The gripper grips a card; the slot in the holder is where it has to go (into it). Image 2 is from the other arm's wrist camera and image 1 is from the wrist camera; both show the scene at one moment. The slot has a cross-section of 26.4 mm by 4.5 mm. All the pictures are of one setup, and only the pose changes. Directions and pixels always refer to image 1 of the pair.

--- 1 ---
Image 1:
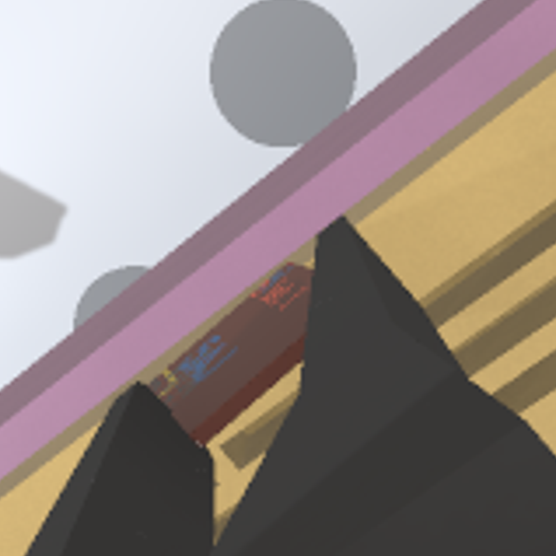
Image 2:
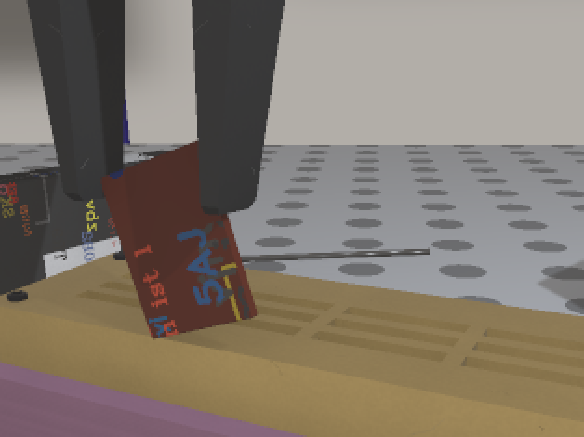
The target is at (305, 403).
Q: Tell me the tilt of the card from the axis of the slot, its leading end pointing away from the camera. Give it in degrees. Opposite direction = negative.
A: +14

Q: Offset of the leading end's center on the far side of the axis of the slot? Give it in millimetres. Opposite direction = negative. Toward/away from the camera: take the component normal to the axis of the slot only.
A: -8.8

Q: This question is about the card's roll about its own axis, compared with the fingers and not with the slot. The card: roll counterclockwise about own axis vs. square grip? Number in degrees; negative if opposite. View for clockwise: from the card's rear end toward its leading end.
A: -2
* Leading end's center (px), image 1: (222, 329)
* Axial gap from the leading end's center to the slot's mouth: 4.2 mm

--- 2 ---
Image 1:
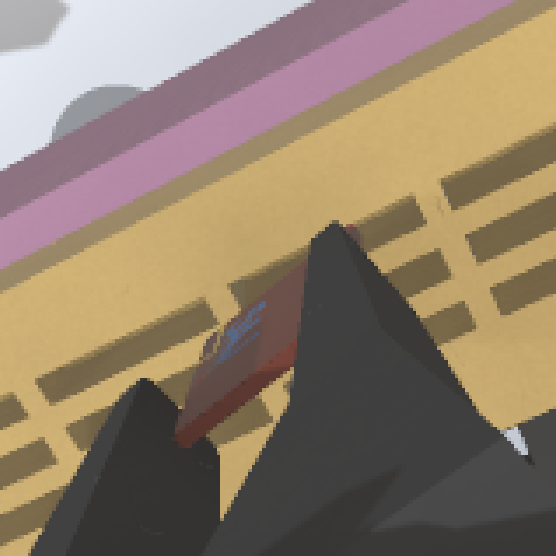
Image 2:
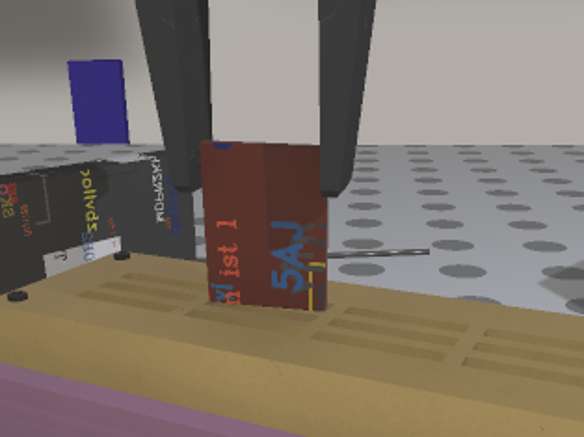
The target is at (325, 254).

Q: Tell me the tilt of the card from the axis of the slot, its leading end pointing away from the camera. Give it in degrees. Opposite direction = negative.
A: +3

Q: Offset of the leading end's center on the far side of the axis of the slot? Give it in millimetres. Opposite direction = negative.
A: +2.6

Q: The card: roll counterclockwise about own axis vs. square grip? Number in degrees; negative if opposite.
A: 0
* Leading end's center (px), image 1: (282, 287)
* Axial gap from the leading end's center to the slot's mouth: 4.6 mm

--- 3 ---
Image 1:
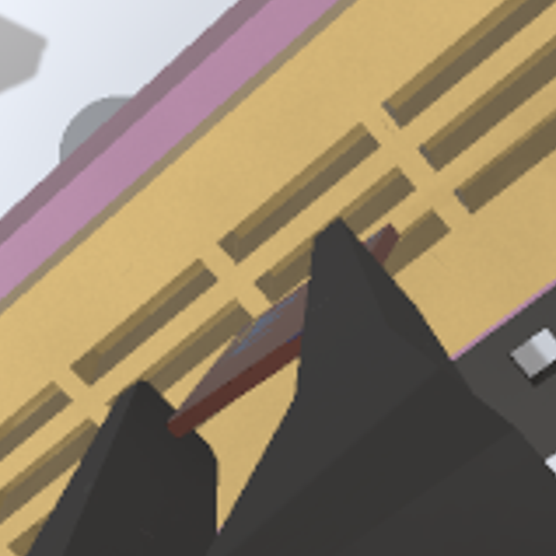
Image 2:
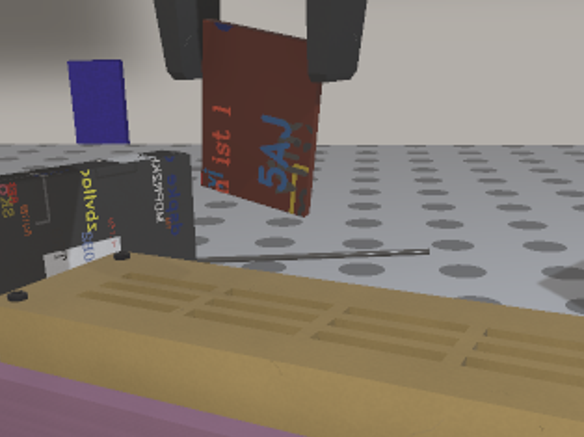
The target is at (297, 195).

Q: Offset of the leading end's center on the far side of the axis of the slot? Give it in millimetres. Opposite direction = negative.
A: +4.6

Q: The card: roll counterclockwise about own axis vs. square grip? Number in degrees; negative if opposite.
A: -2
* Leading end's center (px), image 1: (319, 282)
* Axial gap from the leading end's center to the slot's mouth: 24.2 mm

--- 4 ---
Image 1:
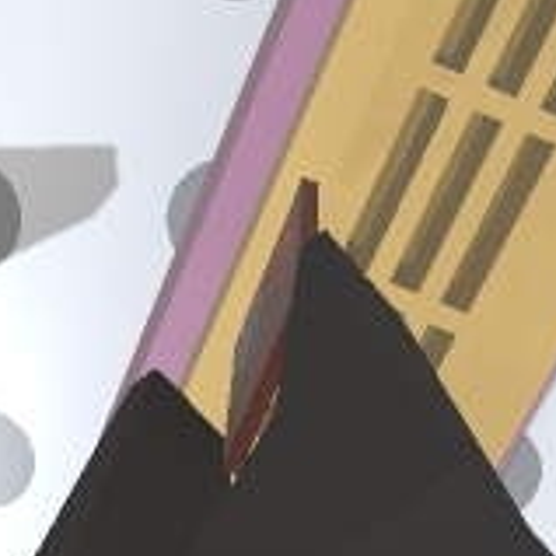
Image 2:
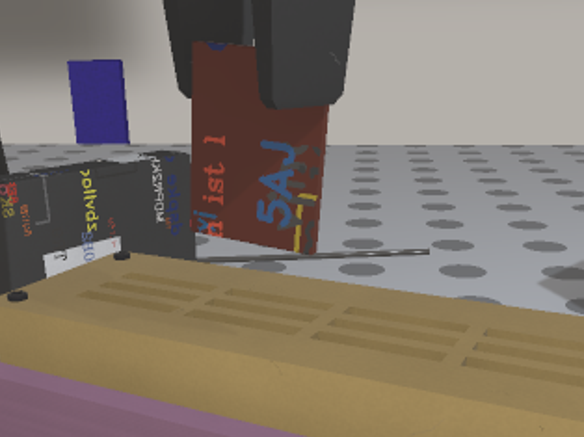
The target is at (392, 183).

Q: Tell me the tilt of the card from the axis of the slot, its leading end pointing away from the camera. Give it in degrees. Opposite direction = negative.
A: -4

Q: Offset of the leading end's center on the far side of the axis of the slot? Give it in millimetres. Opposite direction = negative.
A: +2.4

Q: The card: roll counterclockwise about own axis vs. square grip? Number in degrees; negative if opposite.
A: +29
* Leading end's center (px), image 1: (275, 265)
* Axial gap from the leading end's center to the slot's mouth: 21.1 mm
